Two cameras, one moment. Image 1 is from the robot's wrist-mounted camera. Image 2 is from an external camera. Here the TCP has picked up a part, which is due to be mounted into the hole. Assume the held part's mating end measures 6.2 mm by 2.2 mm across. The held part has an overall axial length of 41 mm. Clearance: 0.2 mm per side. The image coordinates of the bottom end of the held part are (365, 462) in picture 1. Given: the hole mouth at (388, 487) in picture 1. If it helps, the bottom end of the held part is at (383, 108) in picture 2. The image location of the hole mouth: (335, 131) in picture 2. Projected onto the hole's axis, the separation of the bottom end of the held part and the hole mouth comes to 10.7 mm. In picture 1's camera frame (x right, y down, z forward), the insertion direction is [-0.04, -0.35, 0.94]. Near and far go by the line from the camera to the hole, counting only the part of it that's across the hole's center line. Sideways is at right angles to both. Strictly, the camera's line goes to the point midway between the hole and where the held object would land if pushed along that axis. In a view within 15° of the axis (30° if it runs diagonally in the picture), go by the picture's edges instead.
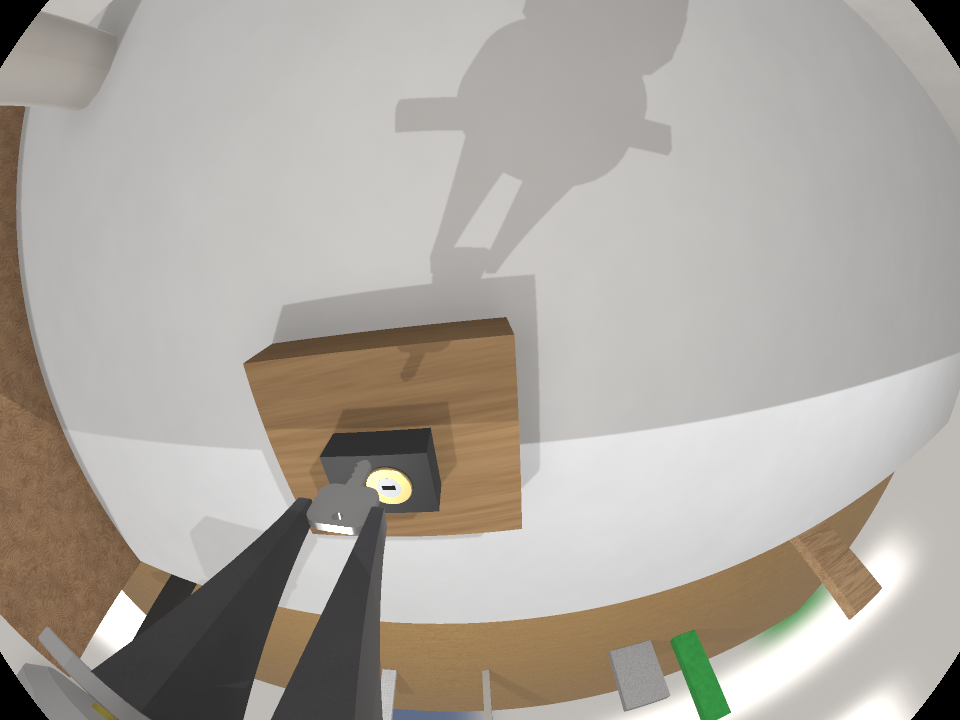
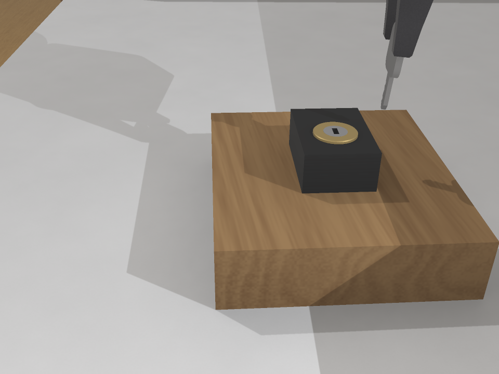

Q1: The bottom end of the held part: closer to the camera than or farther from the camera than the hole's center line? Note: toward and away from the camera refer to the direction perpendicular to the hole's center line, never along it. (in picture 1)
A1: Closer

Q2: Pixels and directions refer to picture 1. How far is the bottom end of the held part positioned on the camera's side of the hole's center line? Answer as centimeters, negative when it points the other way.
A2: 1.98

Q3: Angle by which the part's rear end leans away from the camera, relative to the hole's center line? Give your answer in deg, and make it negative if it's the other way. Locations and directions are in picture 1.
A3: -4

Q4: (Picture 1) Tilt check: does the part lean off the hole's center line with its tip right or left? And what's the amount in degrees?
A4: 3 deg right

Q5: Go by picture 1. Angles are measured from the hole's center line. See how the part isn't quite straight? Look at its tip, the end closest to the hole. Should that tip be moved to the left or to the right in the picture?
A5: Left
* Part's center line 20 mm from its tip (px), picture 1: (352, 490)
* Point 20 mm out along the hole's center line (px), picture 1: (380, 517)
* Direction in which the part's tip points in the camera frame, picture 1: [-0.02, -0.28, 0.96]
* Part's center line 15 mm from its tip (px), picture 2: (389, 80)
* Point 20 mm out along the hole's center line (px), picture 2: (339, 93)
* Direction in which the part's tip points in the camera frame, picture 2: [-0.09, 0.86, 0.50]
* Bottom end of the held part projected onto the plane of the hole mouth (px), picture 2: (380, 128)
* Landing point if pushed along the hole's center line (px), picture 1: (371, 447)

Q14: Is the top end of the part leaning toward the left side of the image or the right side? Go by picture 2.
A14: Right side

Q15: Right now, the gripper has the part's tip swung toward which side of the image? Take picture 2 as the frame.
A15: Left
